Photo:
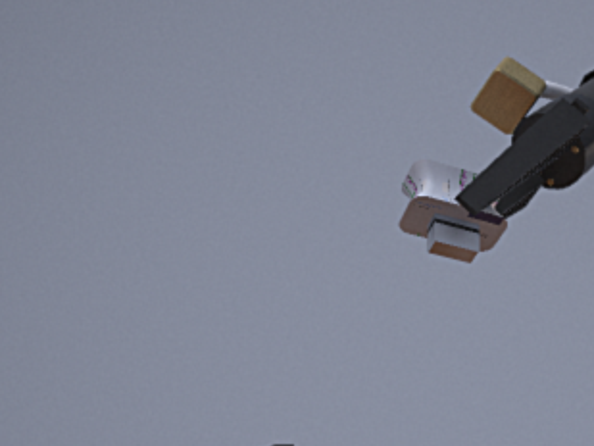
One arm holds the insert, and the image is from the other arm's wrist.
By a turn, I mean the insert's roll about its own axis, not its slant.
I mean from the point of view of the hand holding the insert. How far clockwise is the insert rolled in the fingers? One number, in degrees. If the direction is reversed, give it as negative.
2
